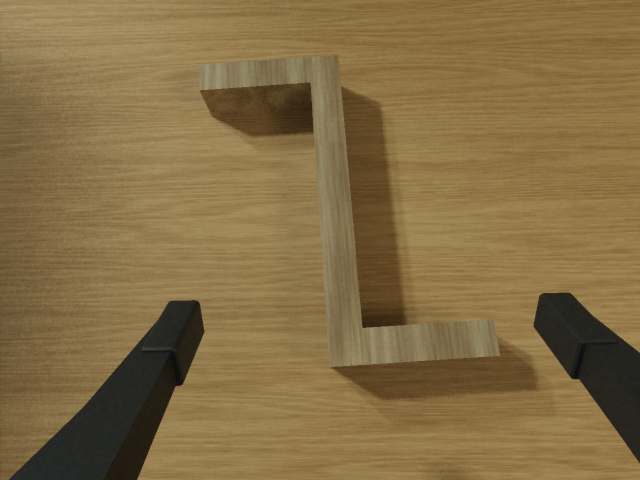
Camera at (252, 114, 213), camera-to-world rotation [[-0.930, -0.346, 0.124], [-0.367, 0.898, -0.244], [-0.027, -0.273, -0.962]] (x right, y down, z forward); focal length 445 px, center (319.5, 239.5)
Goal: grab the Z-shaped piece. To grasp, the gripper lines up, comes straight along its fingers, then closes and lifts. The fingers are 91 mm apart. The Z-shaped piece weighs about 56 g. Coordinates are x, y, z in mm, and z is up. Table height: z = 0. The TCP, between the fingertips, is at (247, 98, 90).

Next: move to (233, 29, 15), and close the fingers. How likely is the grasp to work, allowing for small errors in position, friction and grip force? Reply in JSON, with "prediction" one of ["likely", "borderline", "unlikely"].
{"prediction": "unlikely"}

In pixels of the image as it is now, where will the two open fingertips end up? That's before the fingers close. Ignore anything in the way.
(336, 208) and (531, 203)

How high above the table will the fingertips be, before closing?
15 mm

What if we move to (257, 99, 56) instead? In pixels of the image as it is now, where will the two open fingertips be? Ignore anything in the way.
(203, 320) and (463, 315)

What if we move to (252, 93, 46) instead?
(229, 312) and (473, 307)

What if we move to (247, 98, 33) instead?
(242, 332) and (471, 327)

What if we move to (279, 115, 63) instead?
(116, 339) and (390, 333)

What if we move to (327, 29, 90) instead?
(78, 37) and (349, 28)

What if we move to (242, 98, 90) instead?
(221, 324) and (556, 318)
